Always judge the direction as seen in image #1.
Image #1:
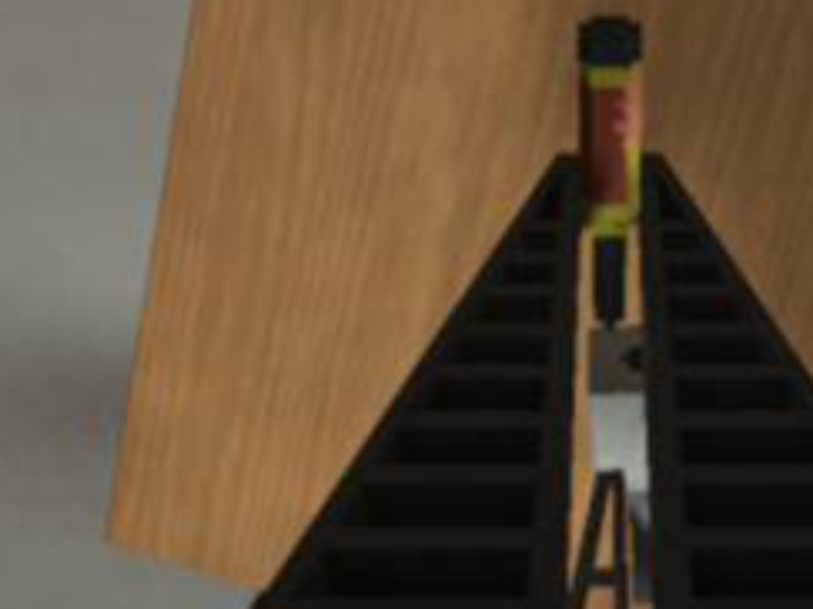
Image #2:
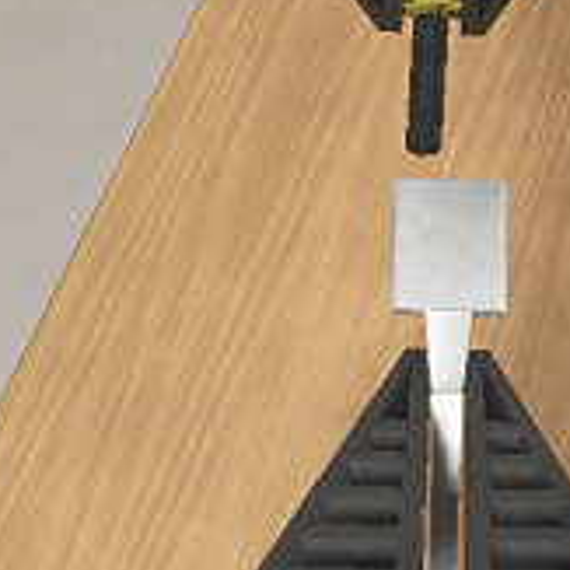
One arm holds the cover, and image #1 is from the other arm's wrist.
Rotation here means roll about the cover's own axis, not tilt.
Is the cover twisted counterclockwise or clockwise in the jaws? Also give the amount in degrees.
0°
